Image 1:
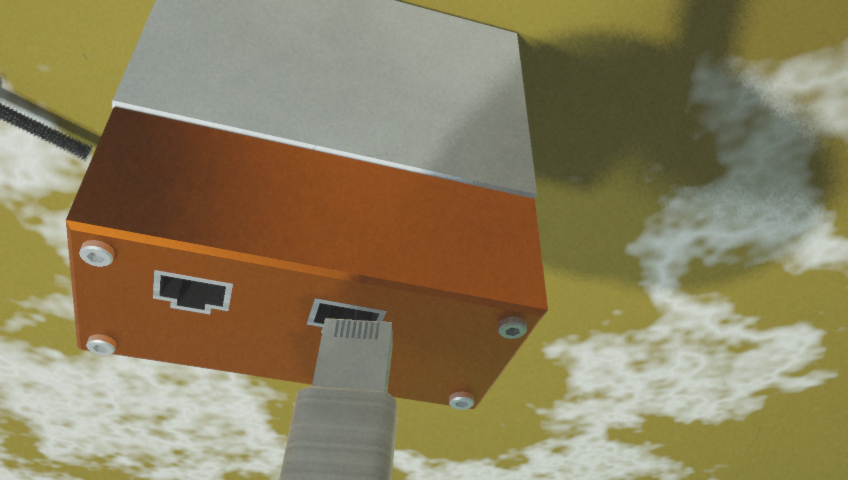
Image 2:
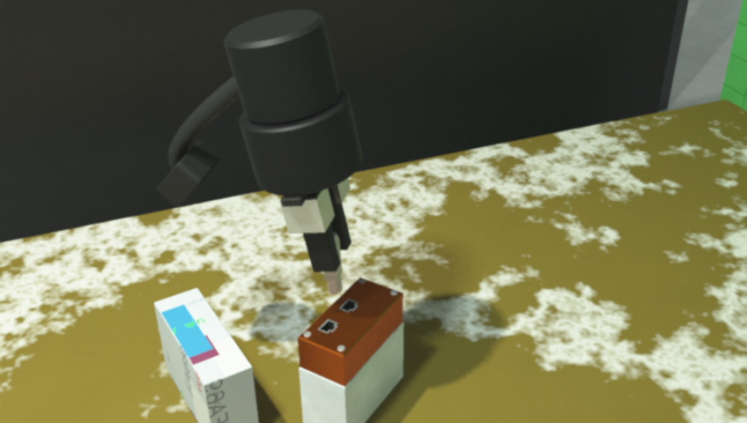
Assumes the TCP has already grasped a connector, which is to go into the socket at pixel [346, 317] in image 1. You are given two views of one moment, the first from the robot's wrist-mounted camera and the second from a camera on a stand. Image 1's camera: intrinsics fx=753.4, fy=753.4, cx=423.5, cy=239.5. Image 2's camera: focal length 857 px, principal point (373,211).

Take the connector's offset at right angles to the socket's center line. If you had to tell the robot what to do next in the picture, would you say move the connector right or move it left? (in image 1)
I'd say move it left.

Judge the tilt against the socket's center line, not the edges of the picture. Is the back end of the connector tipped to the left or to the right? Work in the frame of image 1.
left

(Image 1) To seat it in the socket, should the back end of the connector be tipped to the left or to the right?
right

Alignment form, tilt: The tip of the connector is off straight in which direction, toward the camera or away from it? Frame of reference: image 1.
The tip is off straight by 2° away from the camera.

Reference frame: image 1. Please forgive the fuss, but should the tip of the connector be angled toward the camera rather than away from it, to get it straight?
Yes

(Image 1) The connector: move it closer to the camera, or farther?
Farther

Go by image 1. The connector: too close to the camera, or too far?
Too close

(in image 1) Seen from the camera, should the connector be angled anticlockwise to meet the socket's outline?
No

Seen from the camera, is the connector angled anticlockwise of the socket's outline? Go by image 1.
Yes
